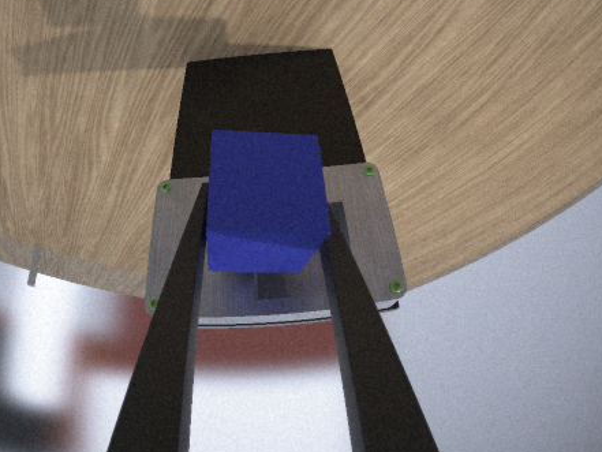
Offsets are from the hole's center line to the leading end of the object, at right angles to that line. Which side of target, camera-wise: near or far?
Far.
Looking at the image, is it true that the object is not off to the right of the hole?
Yes
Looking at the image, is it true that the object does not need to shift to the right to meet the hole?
No
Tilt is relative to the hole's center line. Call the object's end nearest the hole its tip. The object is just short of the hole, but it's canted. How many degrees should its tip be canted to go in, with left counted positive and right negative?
-12°
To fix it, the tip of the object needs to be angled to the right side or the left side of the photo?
It needs to be angled to the right side.
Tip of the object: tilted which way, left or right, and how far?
12° to the left
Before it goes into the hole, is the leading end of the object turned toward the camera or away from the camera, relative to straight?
away
